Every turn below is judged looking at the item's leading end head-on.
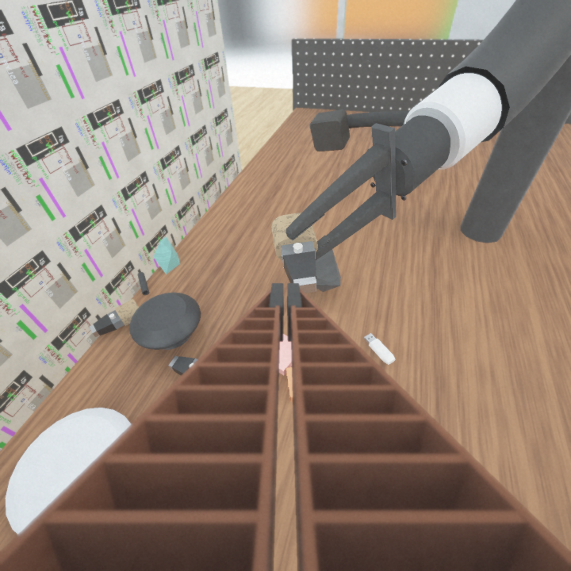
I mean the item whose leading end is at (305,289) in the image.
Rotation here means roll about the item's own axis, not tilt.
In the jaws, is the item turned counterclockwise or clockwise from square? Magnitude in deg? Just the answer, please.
clockwise, 12°

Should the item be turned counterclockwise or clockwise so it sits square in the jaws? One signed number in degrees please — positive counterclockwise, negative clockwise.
+12

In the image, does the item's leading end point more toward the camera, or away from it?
toward
